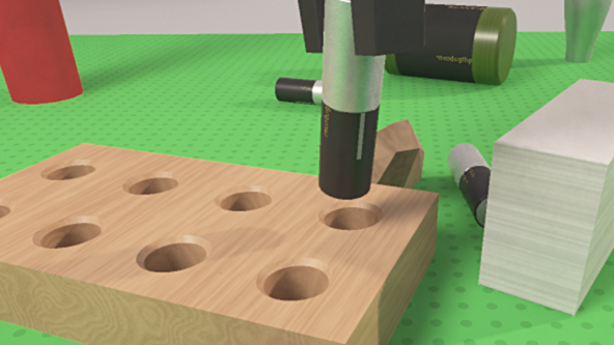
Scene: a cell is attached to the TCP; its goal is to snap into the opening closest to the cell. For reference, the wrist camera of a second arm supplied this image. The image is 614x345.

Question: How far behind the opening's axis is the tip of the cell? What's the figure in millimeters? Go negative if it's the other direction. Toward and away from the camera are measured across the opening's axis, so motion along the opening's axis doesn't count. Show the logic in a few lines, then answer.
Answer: Bottom at [344, 185], opening at [350, 214]
Gap along the axis ≈ 11.8 mm
Pushed straight in, it lands at [345, 223]
Its miss has a component of 9.1 px toward the viewer
Scale that way ≈ 1.61 px/mm
Offset = 9.1 / 1.61 = 5.7 mm
Answer: -5.7
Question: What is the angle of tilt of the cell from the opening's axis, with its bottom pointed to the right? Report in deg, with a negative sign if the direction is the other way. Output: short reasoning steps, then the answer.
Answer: Bottom at [344, 185]
30 mm back along its center line: [352, 80]
If it were straight, that would be at [340, 72]
The difference has a component of 11.6 px to the right
At about 4.16 px/mm, that's 11.6 / 4.16 = 2.8 mm
Its top leans asin(2.8 / 30) = 5° that way, so its bottom points to the left
Answer: -5
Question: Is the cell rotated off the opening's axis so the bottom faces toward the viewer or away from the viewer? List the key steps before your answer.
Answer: If it were straight, the cell would be seen about 66° from end-on
It's seen about 56° from end-on
Its top leans 66 - 56 = 10° toward the viewer, so its bottom points away from the viewer
Answer: away
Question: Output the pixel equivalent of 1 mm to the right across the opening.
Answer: 3.4
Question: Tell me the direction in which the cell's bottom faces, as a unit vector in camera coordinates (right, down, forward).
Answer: [-0.09, 0.75, 0.66]
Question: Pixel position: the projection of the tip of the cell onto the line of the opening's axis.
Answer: [349, 177]
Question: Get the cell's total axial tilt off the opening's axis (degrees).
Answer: 11
